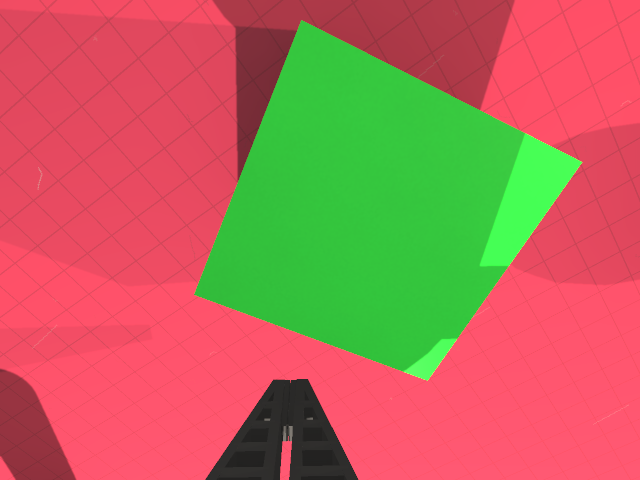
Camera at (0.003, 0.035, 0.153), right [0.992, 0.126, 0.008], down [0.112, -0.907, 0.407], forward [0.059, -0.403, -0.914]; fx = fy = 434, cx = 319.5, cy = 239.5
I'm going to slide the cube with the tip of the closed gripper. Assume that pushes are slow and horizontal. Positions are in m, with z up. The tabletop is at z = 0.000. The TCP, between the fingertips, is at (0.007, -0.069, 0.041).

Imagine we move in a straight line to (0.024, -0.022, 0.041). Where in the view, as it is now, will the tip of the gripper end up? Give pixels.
(365, 268)

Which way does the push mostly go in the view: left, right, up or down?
up

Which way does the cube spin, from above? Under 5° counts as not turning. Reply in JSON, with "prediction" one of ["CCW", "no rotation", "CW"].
{"prediction": "CCW"}

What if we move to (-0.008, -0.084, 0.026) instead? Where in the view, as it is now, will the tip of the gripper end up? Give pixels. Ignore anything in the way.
(248, 386)
